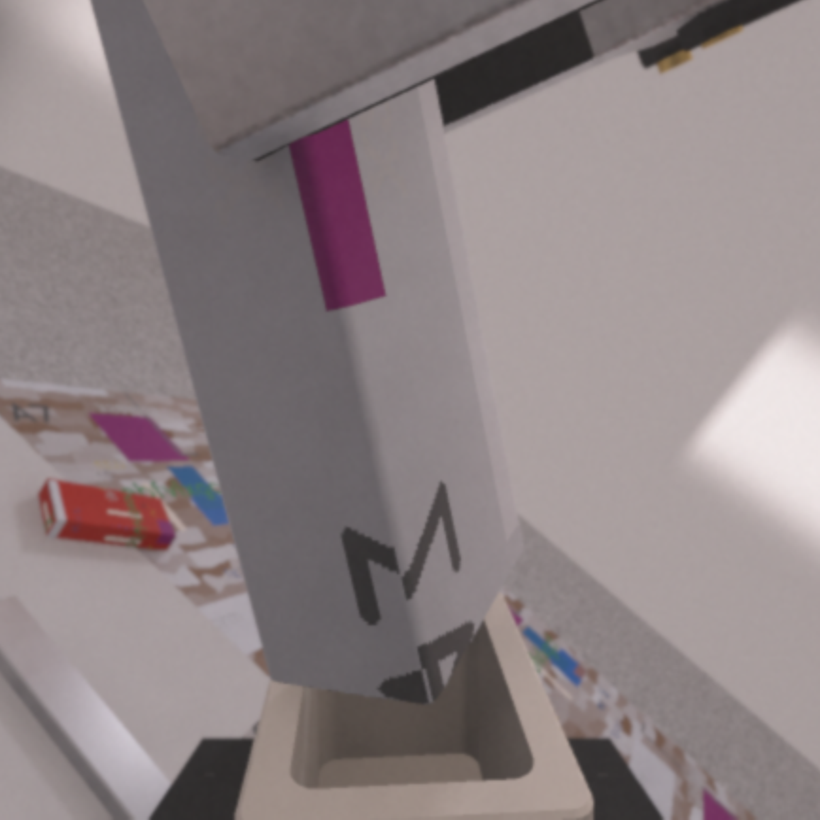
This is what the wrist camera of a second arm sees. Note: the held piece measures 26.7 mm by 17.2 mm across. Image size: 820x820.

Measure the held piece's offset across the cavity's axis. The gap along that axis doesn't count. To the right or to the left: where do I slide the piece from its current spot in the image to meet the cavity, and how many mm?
To the left, 0.7 mm

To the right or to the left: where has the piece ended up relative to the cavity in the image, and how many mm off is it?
To the right, 0.7 mm

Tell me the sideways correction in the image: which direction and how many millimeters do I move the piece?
Left, 0.7 mm

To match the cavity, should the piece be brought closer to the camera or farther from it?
Closer

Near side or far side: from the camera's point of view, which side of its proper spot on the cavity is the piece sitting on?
Far side

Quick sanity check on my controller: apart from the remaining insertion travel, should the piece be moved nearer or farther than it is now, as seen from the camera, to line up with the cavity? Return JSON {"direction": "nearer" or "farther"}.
{"direction": "nearer"}

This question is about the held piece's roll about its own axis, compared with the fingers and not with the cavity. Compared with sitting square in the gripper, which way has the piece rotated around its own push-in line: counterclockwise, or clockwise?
It has rotated clockwise, by 23 degrees.

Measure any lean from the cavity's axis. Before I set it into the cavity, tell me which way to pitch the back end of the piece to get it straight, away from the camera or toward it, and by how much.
Away from the camera by 2°

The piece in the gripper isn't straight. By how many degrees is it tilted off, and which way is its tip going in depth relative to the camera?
2°, tip away from the camera

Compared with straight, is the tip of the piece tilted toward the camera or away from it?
The tip is tilted 2° away from the camera.

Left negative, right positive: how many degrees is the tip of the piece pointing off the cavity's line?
12°

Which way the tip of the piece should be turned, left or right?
It should be turned to the left.

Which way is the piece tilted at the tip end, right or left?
Right

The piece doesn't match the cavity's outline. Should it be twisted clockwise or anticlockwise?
anticlockwise

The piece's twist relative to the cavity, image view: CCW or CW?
CW

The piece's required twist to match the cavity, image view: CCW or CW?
CCW
